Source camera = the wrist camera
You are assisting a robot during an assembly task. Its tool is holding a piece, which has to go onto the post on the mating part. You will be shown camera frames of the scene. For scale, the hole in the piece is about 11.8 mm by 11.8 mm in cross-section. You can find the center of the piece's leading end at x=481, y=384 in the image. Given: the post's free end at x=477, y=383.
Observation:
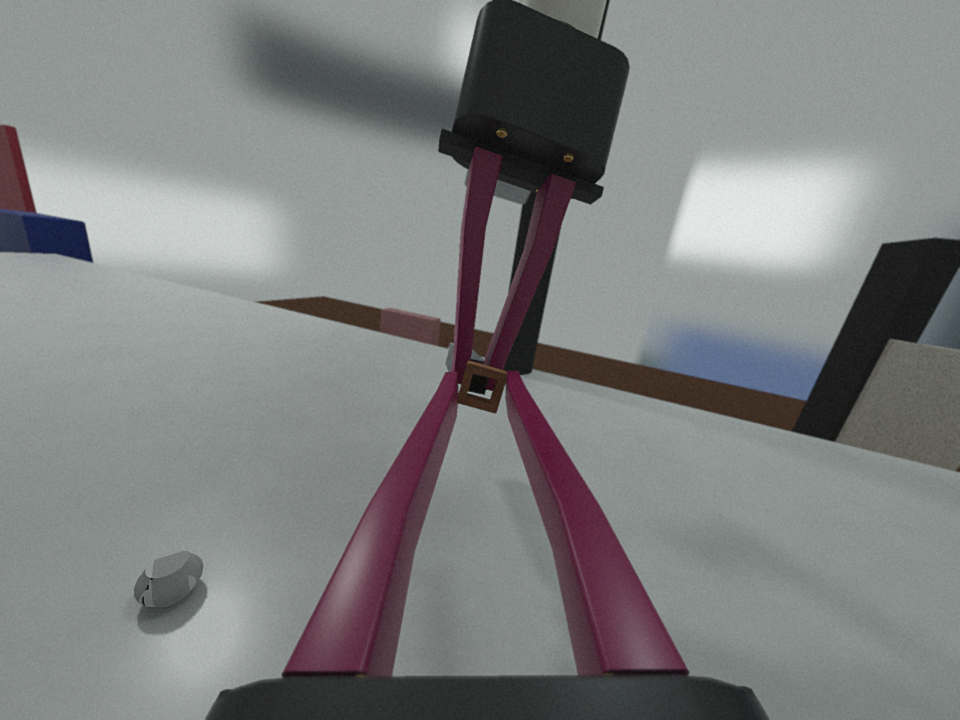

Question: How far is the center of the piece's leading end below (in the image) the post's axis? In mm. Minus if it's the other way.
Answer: 0.0
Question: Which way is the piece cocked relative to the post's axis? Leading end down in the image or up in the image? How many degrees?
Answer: Down, 2°
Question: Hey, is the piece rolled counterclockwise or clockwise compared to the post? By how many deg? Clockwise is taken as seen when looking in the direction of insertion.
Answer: Clockwise, 2°
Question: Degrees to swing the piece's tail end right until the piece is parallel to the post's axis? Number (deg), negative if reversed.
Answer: 10
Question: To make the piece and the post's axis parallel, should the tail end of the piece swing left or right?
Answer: Right
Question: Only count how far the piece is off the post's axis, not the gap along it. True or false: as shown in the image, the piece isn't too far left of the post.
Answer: True
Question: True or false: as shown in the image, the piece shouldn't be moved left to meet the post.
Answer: False
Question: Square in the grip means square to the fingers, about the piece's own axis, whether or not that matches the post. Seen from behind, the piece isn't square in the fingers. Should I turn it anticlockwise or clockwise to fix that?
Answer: anticlockwise
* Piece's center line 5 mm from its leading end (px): x=481, y=386
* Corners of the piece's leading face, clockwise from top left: x=468, y=360, x=506, y=371, x=495, y=408, x=457, y=398
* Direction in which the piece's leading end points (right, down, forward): [0.00, -0.12, 0.99]
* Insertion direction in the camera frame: [-0.16, -0.15, 0.98]
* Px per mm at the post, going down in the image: 2.0
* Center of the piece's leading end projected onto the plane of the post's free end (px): x=481, y=383
